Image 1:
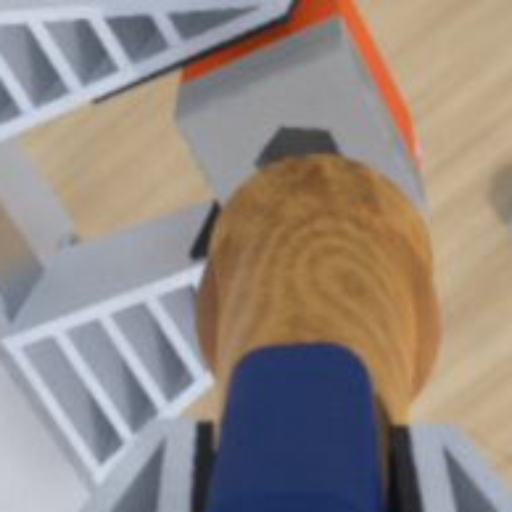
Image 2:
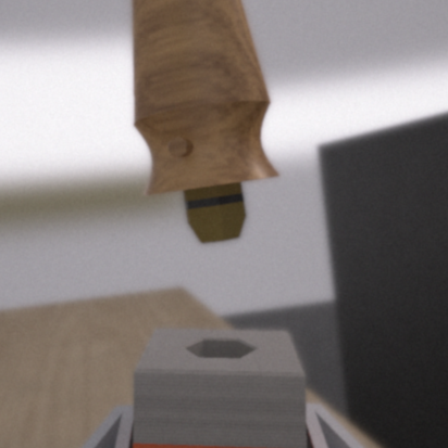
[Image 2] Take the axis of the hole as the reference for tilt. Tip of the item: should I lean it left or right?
Left.

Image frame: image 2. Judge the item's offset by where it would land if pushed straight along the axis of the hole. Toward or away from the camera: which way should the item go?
Toward the camera

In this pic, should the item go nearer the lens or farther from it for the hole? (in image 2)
Nearer

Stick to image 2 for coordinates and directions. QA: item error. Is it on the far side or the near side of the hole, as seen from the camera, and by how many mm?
Far side, 2.1 mm
